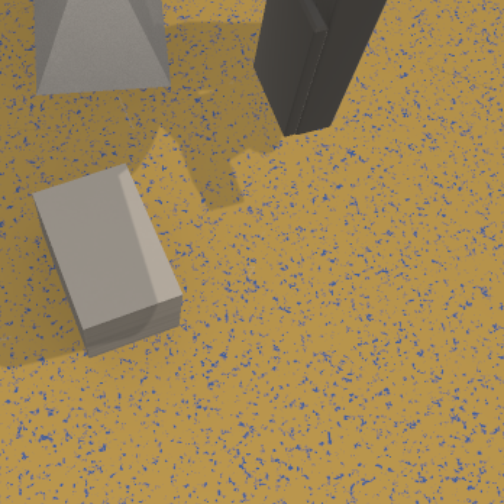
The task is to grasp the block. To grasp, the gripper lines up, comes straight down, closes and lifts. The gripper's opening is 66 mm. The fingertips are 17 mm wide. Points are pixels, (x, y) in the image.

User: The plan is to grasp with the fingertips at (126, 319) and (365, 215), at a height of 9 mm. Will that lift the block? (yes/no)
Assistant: no
